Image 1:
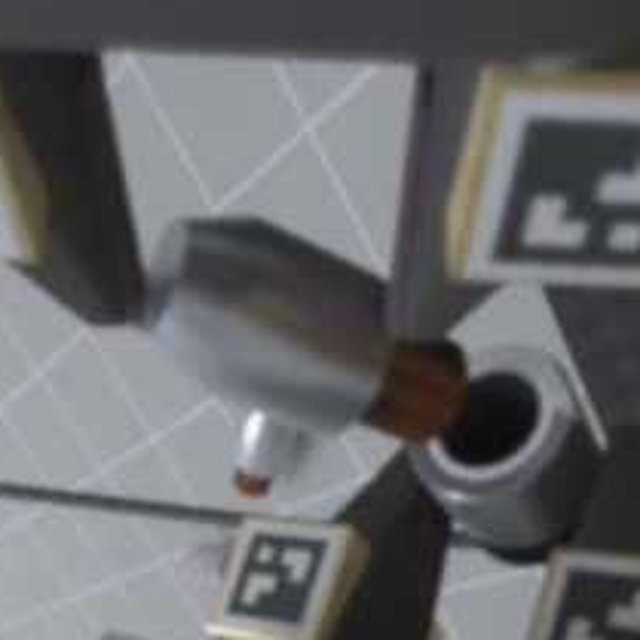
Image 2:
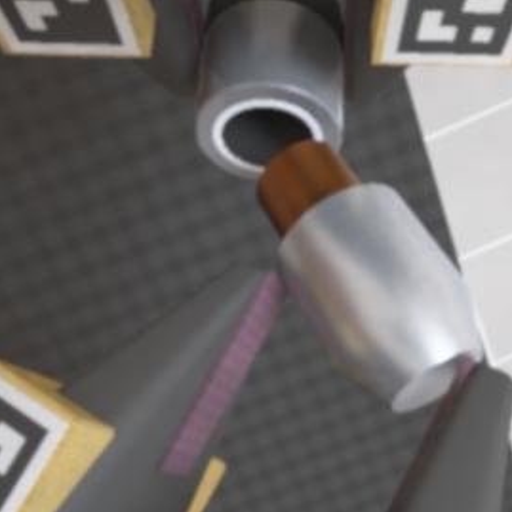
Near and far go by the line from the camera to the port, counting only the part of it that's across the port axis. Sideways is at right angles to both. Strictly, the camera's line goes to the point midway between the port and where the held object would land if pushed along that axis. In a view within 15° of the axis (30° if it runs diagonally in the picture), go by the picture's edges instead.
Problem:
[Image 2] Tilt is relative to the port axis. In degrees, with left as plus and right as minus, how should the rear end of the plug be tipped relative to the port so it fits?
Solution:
+28°
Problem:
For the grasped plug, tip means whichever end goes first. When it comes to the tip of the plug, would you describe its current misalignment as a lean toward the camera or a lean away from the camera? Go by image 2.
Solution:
Away
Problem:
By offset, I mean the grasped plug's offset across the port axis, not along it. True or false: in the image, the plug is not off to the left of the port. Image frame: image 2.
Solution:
True
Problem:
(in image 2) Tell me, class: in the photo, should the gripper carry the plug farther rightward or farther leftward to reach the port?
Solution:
It should carry it farther leftward.
